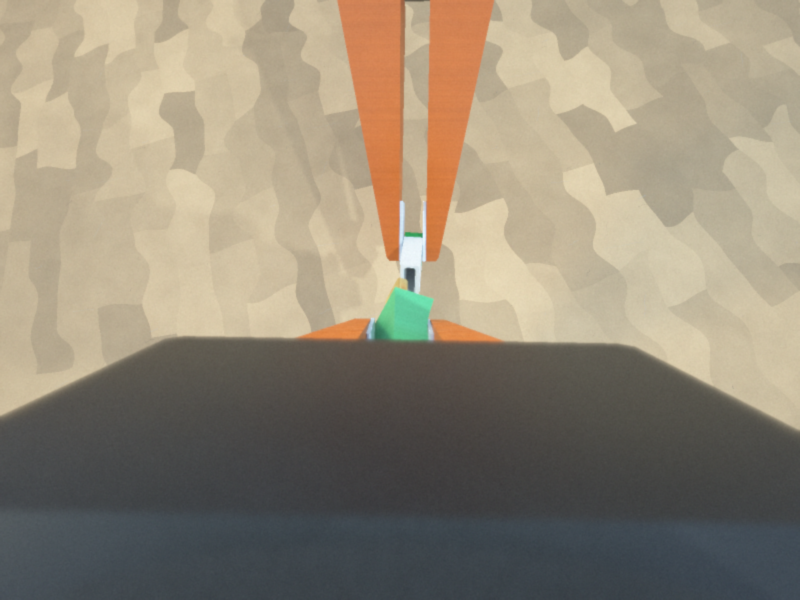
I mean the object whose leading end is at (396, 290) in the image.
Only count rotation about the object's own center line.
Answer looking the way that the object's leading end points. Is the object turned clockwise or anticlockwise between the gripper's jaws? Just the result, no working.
clockwise
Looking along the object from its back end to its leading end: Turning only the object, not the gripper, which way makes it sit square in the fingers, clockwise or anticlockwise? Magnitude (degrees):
22° anticlockwise
